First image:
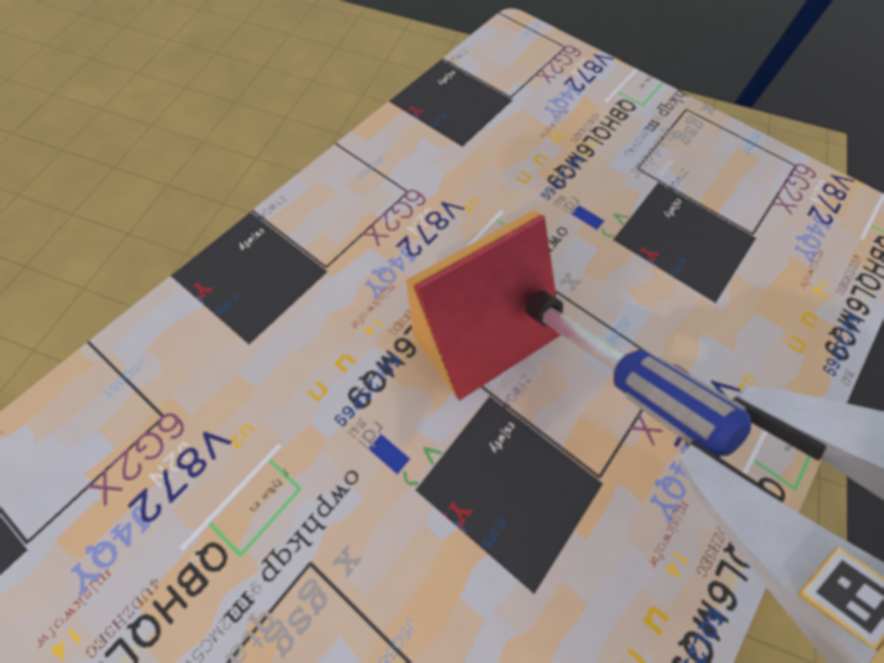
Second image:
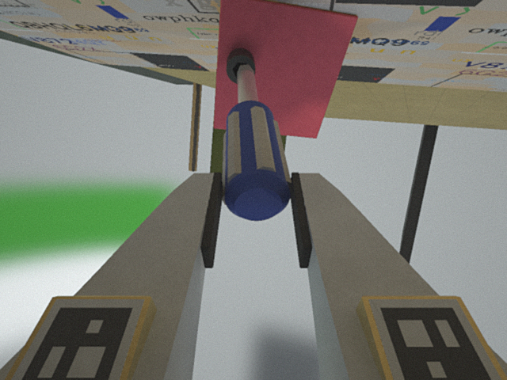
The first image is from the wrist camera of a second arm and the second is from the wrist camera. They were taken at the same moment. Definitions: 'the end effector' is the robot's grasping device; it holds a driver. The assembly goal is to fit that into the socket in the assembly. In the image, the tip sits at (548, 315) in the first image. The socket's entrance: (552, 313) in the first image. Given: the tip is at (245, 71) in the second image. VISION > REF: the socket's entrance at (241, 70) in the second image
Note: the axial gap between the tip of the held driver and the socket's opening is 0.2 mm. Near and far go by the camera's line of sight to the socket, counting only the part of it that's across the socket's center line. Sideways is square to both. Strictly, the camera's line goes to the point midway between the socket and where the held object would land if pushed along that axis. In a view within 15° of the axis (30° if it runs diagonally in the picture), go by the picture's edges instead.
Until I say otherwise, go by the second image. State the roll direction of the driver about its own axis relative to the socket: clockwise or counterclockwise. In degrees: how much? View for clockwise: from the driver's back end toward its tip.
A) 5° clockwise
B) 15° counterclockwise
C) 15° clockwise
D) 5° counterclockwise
B

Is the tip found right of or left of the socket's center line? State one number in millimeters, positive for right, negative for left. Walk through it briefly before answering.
Tip at (245, 71), socket at (241, 70)
Gap along the axis ≈ 0.2 mm
Pushed straight in, it lands at (245, 71)
Its miss has a component of 4.3 px right
Scale that way ≈ 1.74 px/mm
Offset = 4.3 / 1.74 = 2.5 mm
Answer: 2.5

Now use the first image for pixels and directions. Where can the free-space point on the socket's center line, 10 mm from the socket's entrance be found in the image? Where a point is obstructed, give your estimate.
(564, 321)

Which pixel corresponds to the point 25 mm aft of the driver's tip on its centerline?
(581, 336)

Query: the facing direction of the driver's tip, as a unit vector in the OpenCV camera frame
[-0.48, -0.45, 0.75]

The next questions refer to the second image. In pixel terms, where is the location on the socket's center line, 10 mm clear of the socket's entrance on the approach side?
(241, 77)

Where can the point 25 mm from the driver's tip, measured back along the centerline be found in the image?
(247, 90)

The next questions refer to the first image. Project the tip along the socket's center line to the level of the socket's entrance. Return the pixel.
(548, 315)
